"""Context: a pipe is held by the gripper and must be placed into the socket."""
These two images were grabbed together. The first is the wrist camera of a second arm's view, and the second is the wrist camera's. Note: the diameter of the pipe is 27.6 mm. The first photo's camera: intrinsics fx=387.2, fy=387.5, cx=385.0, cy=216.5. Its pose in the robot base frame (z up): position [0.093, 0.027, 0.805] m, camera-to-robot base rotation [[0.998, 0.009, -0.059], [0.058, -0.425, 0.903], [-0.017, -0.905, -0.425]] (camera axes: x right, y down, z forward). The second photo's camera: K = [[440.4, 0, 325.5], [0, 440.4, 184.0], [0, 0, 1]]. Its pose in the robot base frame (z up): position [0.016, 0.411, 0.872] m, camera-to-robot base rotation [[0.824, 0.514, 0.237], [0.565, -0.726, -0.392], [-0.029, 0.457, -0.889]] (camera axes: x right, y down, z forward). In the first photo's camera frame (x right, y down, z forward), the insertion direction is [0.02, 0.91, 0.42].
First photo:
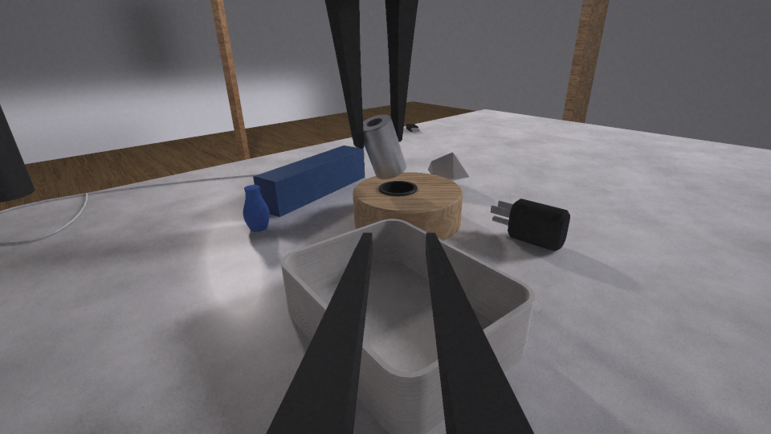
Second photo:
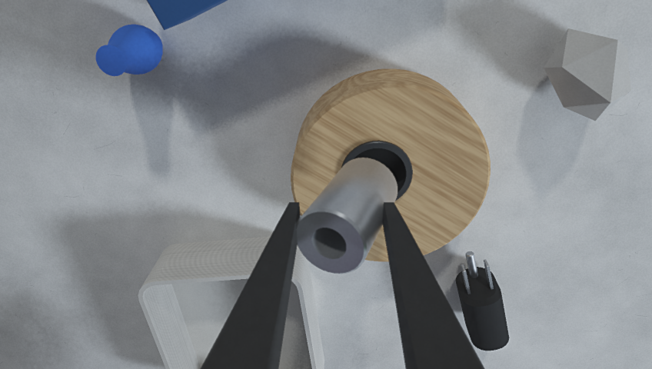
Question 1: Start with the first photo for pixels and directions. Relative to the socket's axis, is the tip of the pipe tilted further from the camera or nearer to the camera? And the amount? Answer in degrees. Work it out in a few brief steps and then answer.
If it were straight, the pipe would be seen about 72° from end-on
It's seen about 61° from end-on
Its back end leans 72 - 61 = 11° nearer to the camera, so its tip points further from the camera
Final answer: 11° further
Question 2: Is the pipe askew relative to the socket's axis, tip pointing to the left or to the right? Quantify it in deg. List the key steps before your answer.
Tip at (391, 170)
30 mm back along its center line: (380, 139)
If it were straight, that would be at (390, 135)
The difference has a component of 10.3 px to the left
At about 1.22 px/mm, that's 10.3 / 1.22 = 8.4 mm
Its back end leans asin(8.4 / 30) = 16° that way, so its tip points to the right
Final answer: 16° right
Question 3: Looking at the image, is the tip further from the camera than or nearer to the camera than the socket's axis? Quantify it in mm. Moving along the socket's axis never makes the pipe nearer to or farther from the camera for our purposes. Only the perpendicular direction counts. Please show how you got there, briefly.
The first photo: tip at (391, 170), socket at (398, 187)
The second photo: tip at (366, 186), socket at (376, 175)
Let g be the gap along the axis, d the offset away from the first photo's camera, and s the offset to the right in the first photo
s ≈ -5.9 mm
In the first photo it looks 14.5 mm out along the axis: 0.94 g + 0.35 d = 14.5
In the second photo it looks 4.1 mm out along the axis: 0.44 g - 0.65 d + 0.62 s = 4.1
Solving: g = 15.9 mm, d = -1.2 mm
Final answer: 1.2 mm nearer
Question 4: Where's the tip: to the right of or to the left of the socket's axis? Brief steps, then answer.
Tip at (391, 170), socket at (398, 187)
Gap along the axis ≈ 15.9 mm
Pushed straight in, it lands at (391, 187)
Its miss has a component of 6.8 px to the left
Scale that way ≈ 1.14 px/mm
Offset = 6.8 / 1.14 = 6.0 mm
Final answer: left
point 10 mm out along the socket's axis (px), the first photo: (398, 176)
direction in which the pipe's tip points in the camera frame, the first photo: [0.30, 0.76, 0.57]
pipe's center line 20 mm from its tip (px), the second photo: (352, 208)
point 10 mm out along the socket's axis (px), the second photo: (378, 185)
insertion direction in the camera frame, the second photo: [0.03, -0.46, 0.89]
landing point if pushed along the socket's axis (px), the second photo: (364, 171)
